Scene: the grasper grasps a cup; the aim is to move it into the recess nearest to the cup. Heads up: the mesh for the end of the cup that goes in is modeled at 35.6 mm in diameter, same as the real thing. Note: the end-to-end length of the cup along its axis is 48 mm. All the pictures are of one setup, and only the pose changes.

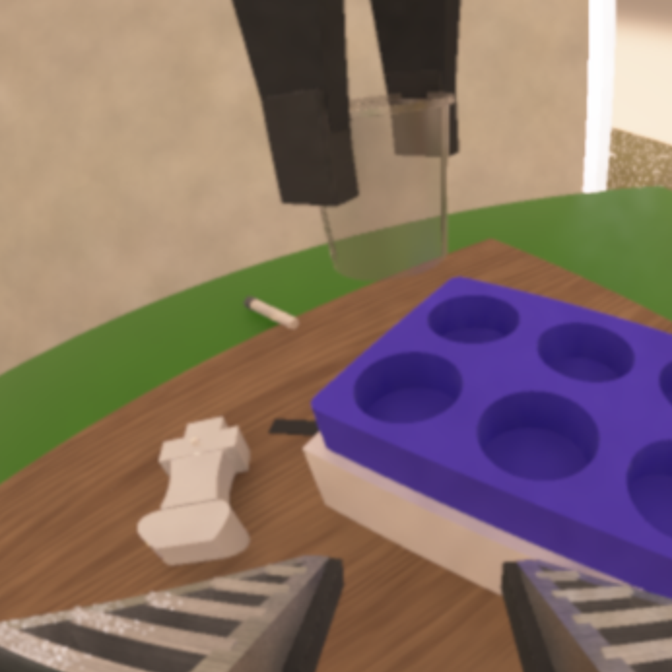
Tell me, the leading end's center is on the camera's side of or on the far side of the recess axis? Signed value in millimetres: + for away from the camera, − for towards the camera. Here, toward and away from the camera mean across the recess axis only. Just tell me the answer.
0.0
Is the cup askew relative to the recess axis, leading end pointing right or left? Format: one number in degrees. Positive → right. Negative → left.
0
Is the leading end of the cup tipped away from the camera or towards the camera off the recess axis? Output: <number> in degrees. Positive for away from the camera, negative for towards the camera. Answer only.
0
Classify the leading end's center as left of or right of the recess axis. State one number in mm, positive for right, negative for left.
0.0
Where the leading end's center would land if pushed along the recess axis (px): (407, 384)

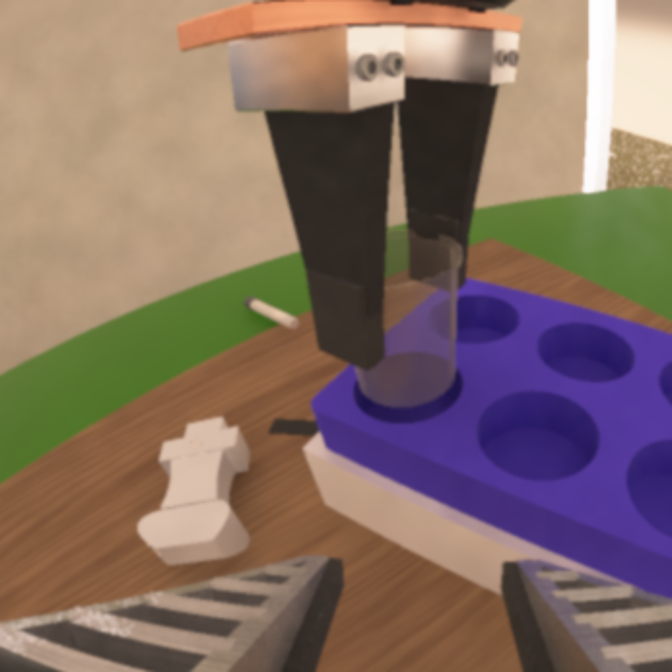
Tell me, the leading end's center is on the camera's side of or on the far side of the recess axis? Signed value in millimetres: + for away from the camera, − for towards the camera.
0.0
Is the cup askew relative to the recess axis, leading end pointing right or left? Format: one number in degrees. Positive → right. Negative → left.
0
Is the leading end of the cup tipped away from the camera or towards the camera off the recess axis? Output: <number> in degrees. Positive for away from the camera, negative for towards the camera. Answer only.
0
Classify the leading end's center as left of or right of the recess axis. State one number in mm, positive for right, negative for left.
0.2
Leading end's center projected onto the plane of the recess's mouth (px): (408, 384)

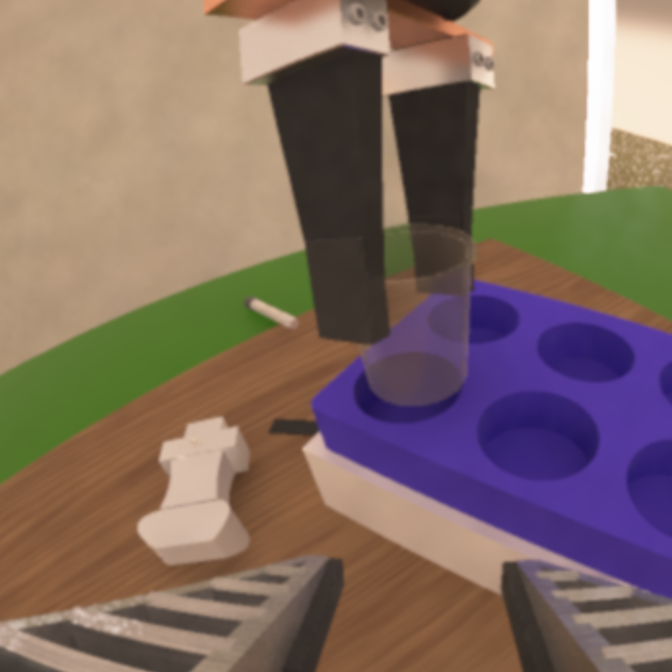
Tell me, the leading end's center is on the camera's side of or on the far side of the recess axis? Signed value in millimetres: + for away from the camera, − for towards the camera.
-3.6
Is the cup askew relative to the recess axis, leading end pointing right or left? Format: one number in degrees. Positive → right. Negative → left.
0
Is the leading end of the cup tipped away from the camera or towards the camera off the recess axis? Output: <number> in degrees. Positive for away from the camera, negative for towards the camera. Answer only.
0
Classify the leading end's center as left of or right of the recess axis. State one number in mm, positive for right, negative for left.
4.1
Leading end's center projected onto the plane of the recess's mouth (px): (419, 389)

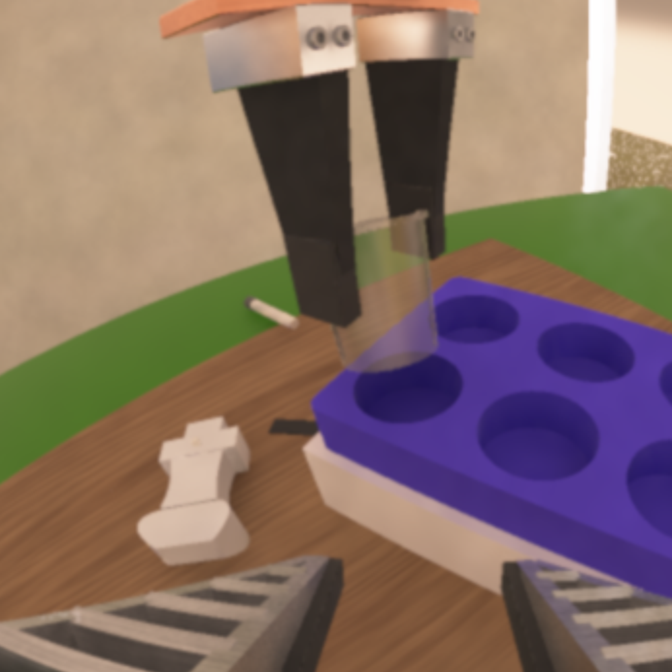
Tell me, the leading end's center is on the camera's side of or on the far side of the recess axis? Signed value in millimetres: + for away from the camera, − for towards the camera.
4.1
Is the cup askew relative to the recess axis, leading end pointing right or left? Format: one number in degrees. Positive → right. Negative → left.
3
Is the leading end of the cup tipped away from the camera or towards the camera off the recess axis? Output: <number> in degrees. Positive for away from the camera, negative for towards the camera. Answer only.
-17
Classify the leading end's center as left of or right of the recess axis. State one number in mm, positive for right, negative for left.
-4.7
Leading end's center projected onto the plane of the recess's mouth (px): (394, 379)
